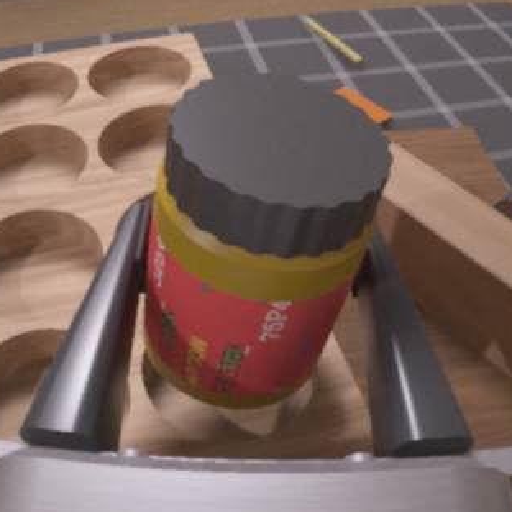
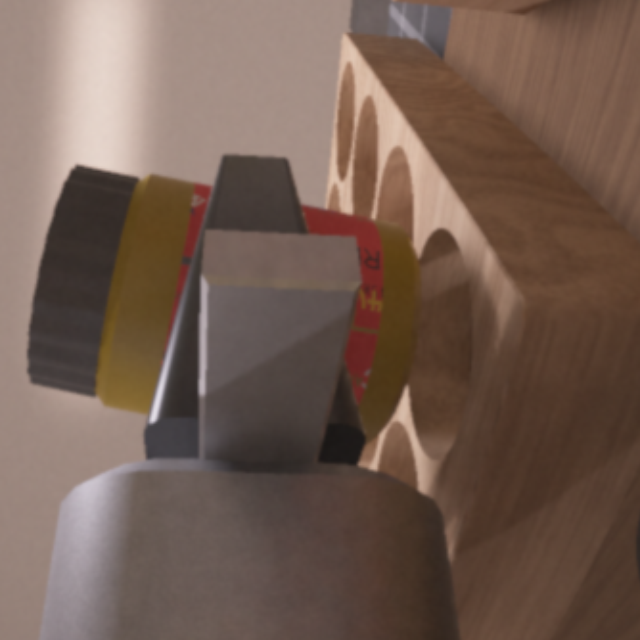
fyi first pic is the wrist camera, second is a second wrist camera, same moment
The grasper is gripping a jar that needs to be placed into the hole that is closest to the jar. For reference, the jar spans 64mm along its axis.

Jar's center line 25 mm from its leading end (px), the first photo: (247, 271)
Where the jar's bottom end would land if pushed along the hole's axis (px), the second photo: (434, 337)
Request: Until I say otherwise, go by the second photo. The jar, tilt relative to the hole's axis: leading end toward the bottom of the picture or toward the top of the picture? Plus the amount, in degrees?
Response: 7 degrees down
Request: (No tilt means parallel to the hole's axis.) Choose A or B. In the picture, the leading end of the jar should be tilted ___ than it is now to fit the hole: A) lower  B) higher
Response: B
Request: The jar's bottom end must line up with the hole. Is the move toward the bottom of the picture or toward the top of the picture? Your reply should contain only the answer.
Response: Down
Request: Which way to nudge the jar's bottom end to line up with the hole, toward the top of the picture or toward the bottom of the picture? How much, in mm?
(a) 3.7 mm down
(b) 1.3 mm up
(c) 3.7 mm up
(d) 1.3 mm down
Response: d
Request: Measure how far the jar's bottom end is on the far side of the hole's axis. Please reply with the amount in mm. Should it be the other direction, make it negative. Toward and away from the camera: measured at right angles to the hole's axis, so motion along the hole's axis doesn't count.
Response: 0.3
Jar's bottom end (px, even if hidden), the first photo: (231, 337)
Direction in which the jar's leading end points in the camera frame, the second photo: [0.97, 0.20, 0.10]
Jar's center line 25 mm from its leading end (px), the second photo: (257, 315)
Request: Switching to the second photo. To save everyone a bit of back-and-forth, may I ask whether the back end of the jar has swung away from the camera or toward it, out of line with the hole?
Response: Toward
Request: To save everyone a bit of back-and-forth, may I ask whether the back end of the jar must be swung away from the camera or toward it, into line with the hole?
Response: Away
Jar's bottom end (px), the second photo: (382, 336)
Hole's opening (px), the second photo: (434, 343)
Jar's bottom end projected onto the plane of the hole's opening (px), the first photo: (231, 359)
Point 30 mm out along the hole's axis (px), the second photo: (284, 340)
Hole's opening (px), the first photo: (229, 363)
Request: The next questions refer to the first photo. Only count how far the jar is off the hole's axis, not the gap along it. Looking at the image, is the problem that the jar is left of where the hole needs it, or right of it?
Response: It's right of it.
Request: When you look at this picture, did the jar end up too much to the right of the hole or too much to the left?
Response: right
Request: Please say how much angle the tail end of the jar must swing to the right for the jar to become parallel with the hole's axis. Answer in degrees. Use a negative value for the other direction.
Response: -9
